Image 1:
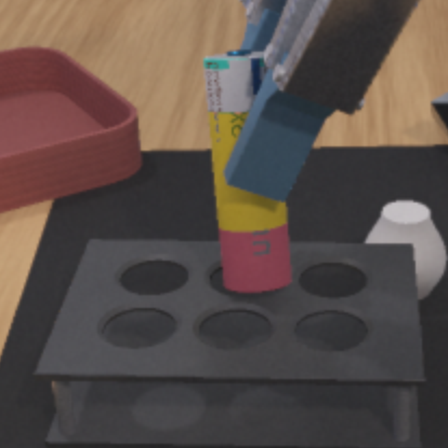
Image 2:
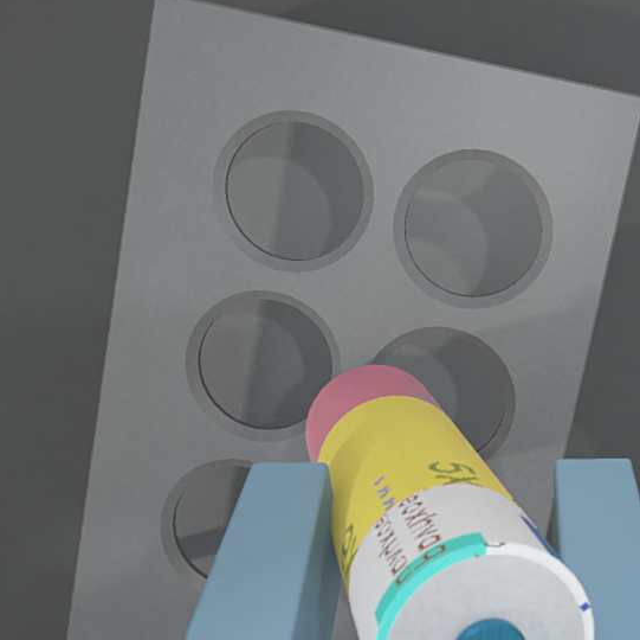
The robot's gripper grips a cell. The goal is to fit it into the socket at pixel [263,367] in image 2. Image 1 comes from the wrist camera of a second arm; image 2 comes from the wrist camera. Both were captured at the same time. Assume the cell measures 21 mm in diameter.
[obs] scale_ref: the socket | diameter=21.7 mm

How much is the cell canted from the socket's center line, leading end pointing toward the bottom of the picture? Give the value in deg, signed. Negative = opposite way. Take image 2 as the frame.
+1

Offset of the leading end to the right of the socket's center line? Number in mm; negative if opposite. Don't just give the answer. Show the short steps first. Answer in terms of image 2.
Leading end at (372, 428), socket at (263, 367)
Gap along the axis ≈ 2.9 mm
Pushed straight in, it lands at (375, 422)
Its miss has a component of 109.4 px right
Scale that way ≈ 6.21 px/mm
Offset = 109.4 / 6.21 = 17.6 mm
=> +17.6

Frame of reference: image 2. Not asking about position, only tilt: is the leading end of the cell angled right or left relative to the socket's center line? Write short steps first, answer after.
Leading end at (372, 428)
50 mm back along its center line: (439, 561)
If it were straight, that would be at (306, 575)
The difference has a component of 130.5 px right
At about 9.18 px/mm, that's 130.5 / 9.18 = 14.2 mm
Its rear end leans asin(14.2 / 50) = 16° that way, so its leading end points left
=> left

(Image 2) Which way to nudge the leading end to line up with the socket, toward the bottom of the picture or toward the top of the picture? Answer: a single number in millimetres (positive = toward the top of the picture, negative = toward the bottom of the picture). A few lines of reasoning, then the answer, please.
Leading end at (372, 428), socket at (263, 367)
Gap along the axis ≈ 2.9 mm
Pushed straight in, it lands at (375, 422)
Its miss has a component of 55.7 px toward the bottom of the picture
Scale that way ≈ 6.0 px/mm
Offset = 55.7 / 6.0 = 9.3 mm
=> +9.3

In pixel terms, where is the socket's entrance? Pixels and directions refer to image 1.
(235, 325)

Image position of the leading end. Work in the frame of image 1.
(258, 283)

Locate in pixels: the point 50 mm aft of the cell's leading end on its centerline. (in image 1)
(244, 123)

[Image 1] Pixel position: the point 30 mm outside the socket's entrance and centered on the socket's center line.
(230, 238)

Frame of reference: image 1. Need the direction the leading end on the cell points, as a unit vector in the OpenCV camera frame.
[0.06, 0.96, 0.28]

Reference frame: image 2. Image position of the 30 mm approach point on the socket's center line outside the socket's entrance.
(204, 426)

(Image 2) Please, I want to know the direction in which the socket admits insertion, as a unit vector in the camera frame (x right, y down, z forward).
[0.00, -0.18, 0.98]

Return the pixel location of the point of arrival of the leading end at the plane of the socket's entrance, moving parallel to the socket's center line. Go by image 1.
(258, 291)
